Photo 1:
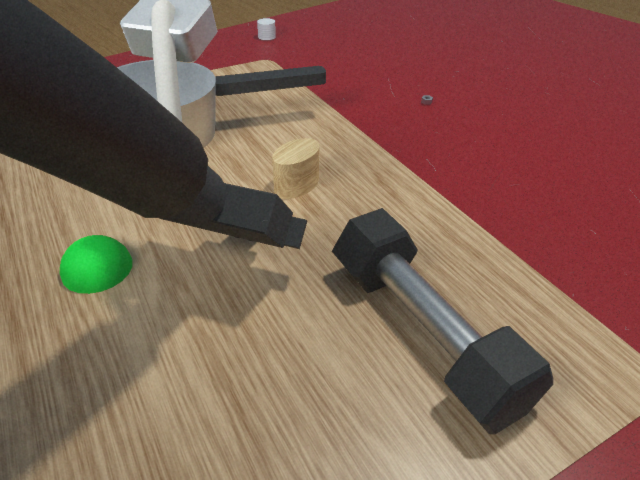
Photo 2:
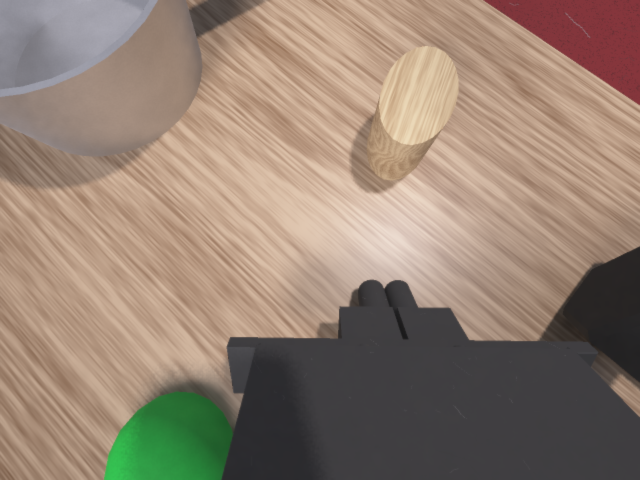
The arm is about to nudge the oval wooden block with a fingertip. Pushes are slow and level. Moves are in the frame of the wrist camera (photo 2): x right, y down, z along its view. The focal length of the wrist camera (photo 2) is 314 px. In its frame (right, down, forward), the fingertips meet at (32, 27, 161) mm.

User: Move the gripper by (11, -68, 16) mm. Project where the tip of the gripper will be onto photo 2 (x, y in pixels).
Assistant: (397, 167)

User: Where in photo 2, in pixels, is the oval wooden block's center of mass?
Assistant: (407, 118)

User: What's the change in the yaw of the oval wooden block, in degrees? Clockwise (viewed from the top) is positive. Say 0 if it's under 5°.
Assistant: 0
